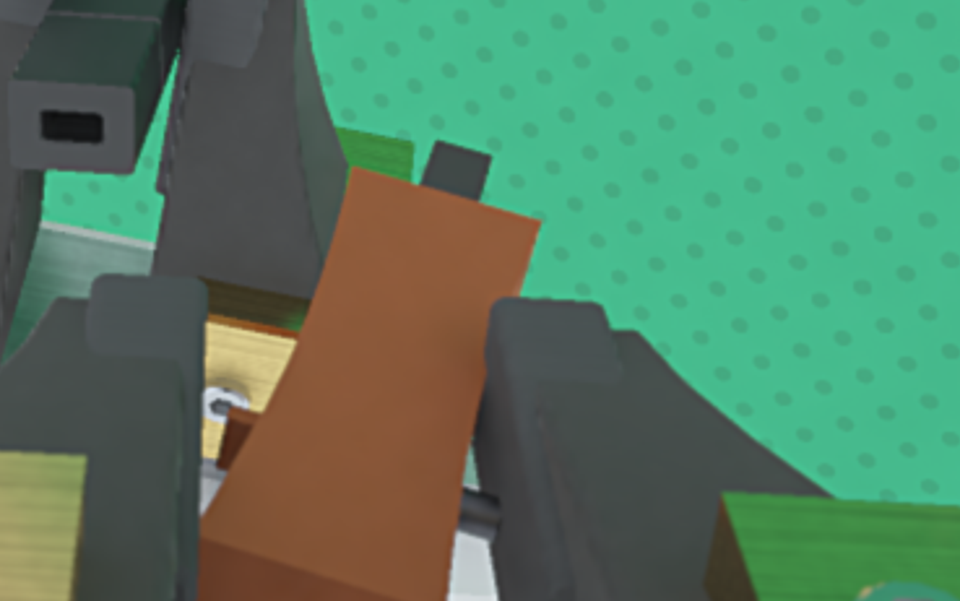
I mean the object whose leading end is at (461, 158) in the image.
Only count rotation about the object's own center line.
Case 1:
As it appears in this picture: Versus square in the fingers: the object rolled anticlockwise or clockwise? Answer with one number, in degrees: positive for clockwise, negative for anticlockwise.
7

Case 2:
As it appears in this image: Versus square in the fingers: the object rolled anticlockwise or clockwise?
clockwise

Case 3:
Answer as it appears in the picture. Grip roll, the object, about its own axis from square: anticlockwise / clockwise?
clockwise
